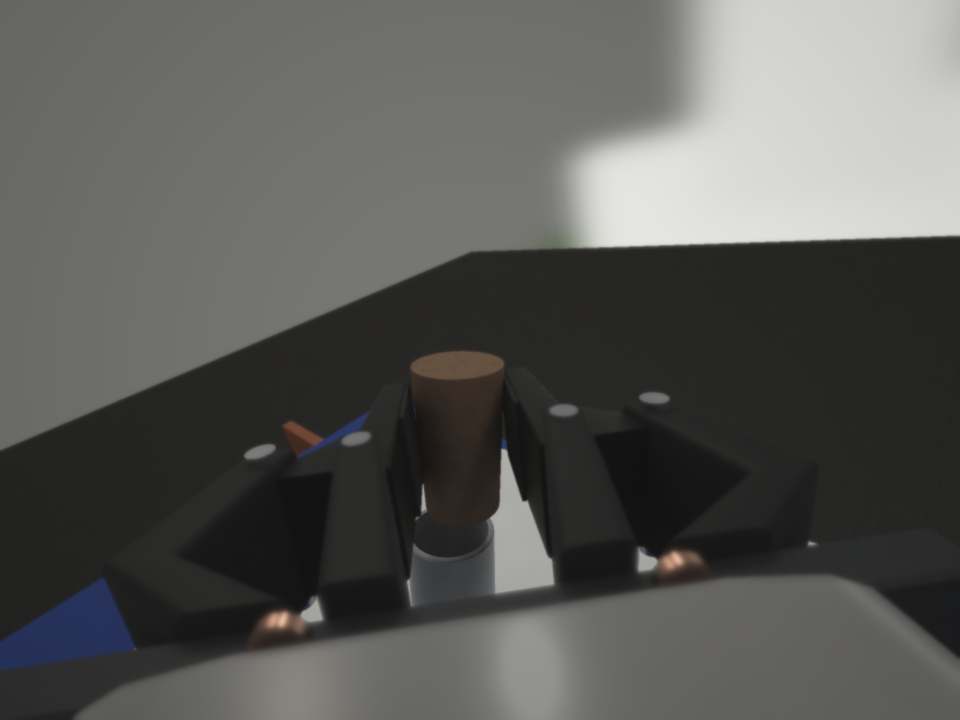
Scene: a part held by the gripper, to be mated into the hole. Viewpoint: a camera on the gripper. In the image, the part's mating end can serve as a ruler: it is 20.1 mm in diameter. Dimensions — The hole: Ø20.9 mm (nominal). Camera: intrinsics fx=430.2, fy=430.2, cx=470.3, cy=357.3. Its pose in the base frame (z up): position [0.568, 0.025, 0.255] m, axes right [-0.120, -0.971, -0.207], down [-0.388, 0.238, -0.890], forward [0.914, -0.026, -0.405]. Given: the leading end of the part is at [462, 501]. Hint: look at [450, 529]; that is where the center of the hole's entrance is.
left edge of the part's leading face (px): [425, 504]
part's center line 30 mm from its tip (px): [458, 390]
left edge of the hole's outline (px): [411, 531]
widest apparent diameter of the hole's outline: 78 px
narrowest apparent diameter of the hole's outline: 51 px
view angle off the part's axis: 55°
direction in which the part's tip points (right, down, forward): [0.03, 0.96, 0.29]
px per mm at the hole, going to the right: 3.7
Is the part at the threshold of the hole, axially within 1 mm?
no
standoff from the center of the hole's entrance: 11.8 mm
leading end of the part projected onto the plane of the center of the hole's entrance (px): [464, 540]
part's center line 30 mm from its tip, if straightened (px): [458, 390]
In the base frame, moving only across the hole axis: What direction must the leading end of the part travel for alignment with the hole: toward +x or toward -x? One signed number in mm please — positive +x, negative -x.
5.0
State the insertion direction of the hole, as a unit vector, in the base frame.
[-0.11, 0.19, -0.97]
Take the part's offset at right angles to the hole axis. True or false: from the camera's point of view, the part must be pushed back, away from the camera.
True
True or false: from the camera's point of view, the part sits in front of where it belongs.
True
